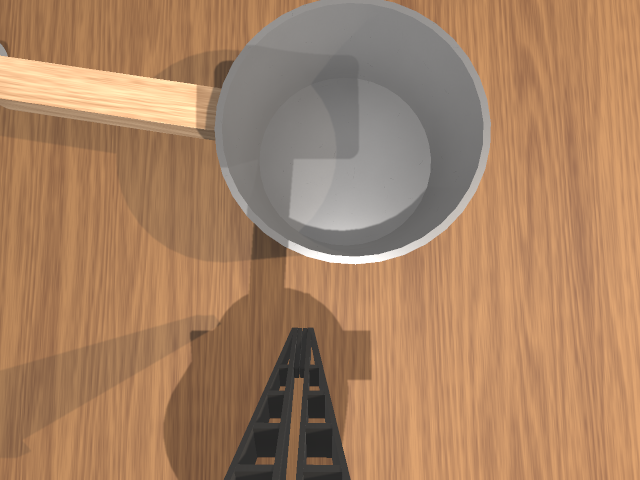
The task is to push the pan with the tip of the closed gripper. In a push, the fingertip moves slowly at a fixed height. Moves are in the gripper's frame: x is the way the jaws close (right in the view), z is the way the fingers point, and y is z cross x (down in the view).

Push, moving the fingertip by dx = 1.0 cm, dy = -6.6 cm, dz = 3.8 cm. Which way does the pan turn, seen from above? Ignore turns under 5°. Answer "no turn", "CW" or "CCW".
no turn
